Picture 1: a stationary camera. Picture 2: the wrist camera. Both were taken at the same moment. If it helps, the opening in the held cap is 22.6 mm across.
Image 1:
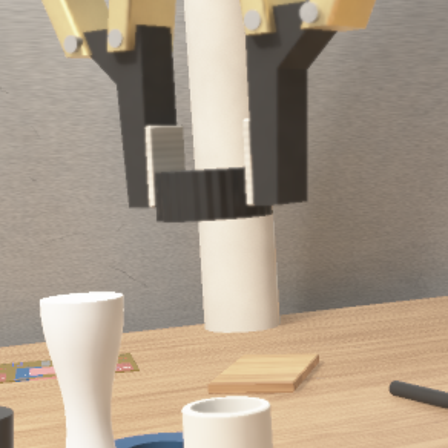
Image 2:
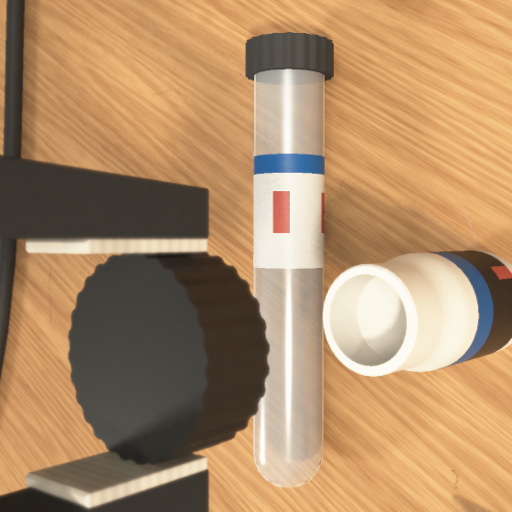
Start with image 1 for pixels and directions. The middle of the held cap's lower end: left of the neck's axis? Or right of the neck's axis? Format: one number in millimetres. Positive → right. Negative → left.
0
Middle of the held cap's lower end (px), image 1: (214, 217)
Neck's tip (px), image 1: (226, 405)
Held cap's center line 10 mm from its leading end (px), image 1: (212, 175)
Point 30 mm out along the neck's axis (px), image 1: (218, 280)
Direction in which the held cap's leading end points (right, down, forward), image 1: [0.06, 1.00, 0.00]
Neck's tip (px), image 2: (366, 320)
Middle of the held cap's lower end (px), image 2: (195, 347)
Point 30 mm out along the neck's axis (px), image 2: (263, 336)
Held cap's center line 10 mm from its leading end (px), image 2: (140, 356)
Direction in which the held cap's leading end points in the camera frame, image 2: [0.62, -0.01, 0.78]
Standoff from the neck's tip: 45 mm
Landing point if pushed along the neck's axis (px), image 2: (368, 319)
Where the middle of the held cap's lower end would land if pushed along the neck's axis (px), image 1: (225, 405)
